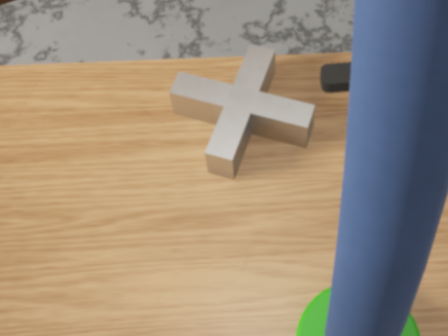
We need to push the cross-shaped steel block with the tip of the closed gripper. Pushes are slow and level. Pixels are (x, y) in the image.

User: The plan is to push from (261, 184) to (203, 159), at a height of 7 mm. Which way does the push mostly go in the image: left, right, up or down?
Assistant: left

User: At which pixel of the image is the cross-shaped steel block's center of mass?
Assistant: (242, 109)

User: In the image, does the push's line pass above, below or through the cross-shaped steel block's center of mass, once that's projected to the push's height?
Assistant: Below it

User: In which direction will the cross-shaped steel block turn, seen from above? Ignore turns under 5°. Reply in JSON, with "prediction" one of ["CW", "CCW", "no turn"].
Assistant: {"prediction": "CW"}
